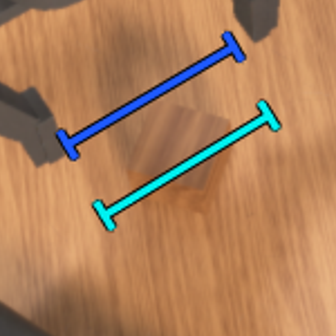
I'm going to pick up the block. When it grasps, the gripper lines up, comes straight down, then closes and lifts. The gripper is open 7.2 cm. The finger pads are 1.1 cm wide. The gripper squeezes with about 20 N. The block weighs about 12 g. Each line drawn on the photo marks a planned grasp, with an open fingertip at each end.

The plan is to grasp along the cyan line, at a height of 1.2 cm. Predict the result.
It's held firmly, and lifts cleanly.
